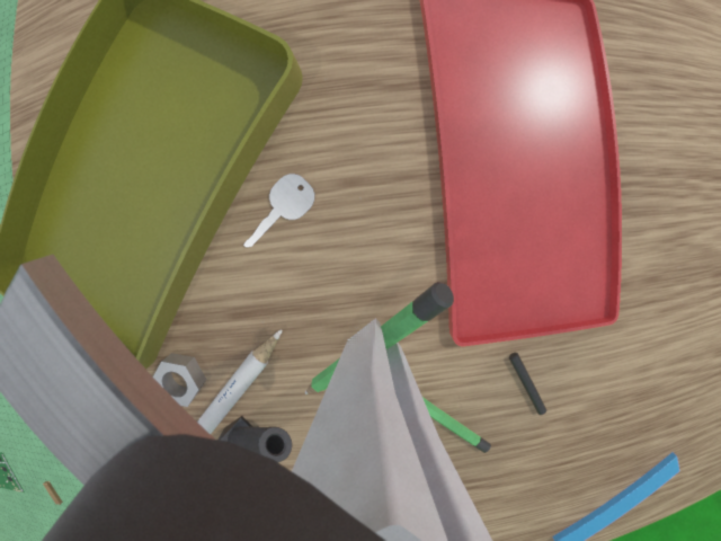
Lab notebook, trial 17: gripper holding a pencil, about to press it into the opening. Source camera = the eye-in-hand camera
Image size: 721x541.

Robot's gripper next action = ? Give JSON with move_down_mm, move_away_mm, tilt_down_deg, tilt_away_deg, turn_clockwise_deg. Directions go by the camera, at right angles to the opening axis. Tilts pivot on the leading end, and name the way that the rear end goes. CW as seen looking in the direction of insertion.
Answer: {"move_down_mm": 29.2, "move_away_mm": -9.6, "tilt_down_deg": 9, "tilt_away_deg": 8, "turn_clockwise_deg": 0}
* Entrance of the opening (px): (276,444)
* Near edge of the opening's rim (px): (266,445)
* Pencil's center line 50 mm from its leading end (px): (342,367)
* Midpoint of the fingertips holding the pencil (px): (374,341)
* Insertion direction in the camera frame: [-0.58, 0.33, 0.74]
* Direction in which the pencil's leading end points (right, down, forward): [-0.45, 0.48, 0.75]
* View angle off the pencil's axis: 24°
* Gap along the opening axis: 23.9 mm
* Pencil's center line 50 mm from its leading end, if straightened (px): (357,383)
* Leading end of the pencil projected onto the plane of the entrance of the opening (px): (287,396)
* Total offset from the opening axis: 30.8 mm
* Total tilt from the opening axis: 12°
